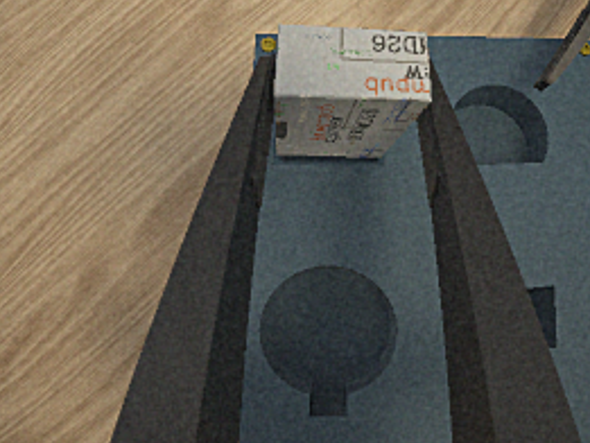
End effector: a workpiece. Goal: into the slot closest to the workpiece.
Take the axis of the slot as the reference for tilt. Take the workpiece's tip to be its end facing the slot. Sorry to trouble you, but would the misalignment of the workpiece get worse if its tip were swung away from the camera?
Yes
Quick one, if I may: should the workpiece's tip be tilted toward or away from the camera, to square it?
Toward
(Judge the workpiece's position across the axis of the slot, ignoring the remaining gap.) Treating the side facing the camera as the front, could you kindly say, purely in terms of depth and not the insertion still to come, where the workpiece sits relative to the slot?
In front of it
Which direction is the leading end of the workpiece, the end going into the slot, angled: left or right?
left
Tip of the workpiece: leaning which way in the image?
Left
